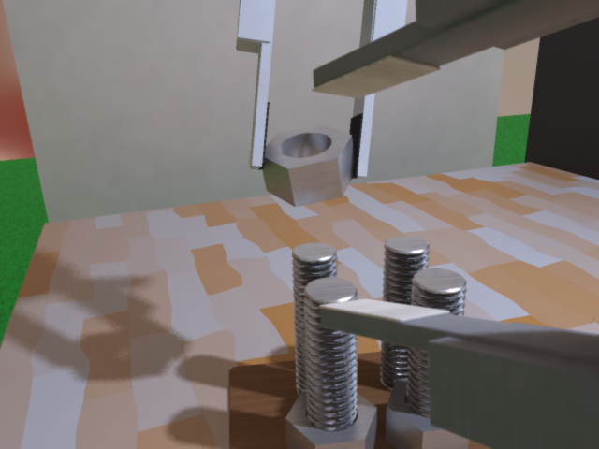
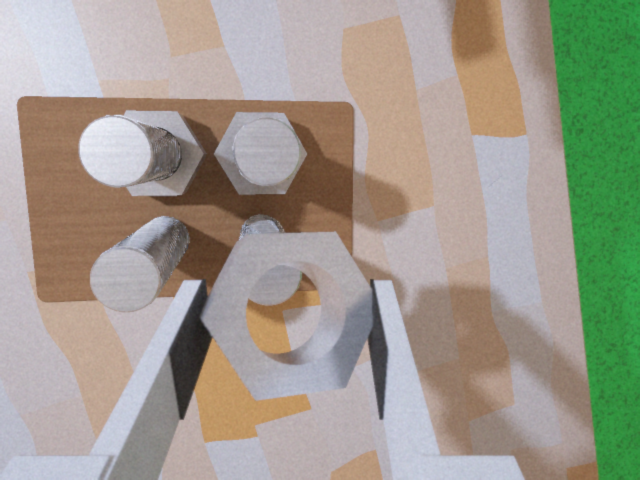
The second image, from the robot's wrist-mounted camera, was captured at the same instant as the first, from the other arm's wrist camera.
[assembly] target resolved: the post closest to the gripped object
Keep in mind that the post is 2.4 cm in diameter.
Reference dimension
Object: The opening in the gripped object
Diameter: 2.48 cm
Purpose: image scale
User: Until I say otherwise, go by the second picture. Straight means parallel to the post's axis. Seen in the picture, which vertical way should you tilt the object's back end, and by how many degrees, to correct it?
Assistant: Down, 15°
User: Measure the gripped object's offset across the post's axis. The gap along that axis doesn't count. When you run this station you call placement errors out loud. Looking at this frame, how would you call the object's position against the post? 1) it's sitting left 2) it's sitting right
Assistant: 2
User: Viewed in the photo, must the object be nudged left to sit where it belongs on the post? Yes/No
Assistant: Yes
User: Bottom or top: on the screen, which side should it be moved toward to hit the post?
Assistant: top
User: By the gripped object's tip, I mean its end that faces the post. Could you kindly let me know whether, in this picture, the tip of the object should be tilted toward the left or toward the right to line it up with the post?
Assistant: The tip should be tilted toward the right.
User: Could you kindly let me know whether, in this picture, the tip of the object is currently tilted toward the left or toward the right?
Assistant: The tip is tilted toward the left.
